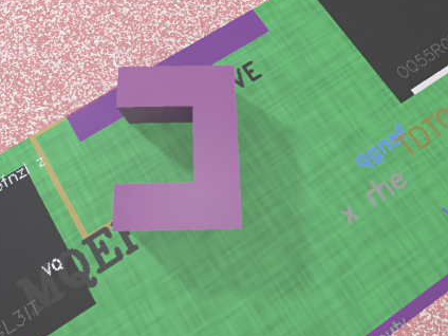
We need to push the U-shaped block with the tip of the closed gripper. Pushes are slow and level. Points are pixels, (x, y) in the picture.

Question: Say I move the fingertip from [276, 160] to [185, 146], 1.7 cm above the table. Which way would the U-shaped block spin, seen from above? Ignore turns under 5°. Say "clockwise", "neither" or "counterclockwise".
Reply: neither
